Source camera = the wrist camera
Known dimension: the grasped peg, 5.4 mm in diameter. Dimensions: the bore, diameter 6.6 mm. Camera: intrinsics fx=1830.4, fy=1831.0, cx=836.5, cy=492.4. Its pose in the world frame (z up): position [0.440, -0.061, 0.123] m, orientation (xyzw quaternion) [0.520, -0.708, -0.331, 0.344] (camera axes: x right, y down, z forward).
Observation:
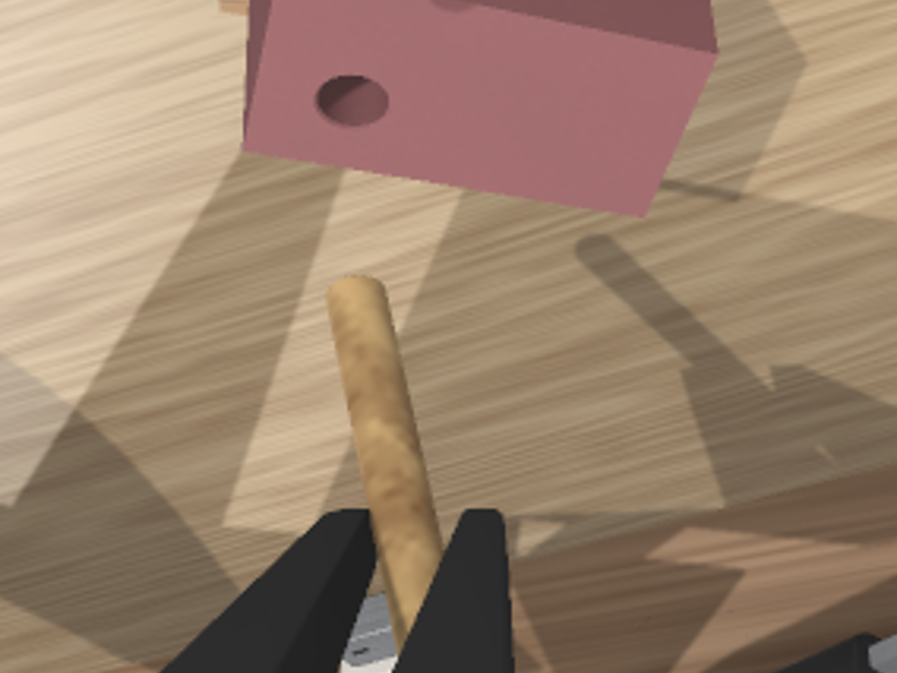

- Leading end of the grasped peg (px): [355, 291]
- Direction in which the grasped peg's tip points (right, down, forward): [-0.29, -0.81, 0.50]

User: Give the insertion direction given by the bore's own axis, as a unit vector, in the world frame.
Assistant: [0.00, 0.00, -1.00]
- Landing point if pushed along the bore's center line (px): [355, 137]

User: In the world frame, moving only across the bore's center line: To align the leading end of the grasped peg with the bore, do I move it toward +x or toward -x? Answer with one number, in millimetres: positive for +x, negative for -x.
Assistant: 4

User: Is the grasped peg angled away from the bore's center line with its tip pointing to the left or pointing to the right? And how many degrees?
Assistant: 9 degrees left

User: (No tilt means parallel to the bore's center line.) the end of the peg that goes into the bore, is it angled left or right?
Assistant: left

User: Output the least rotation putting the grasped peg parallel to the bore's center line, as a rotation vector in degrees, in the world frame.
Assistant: [-8, 4, 0]
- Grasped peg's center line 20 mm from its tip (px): [392, 467]
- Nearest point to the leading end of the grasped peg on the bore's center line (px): [353, 257]
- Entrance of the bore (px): [353, 103]
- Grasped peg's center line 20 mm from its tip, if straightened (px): [355, 470]

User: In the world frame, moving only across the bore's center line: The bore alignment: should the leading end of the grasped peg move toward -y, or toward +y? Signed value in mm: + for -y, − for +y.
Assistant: 2
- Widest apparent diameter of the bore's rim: 72 px
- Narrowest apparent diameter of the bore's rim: 50 px

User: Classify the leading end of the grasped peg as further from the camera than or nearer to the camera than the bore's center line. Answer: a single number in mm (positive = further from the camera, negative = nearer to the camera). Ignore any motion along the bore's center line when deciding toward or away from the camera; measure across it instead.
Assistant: 5

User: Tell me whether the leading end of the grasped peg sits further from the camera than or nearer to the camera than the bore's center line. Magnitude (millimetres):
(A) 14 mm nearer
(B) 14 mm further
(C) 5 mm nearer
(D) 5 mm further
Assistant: D
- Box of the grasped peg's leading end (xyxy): [330, 275, 379, 306]
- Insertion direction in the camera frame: [-0.14, -0.83, 0.54]
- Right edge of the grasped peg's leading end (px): [379, 288]
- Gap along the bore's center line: 19 mm
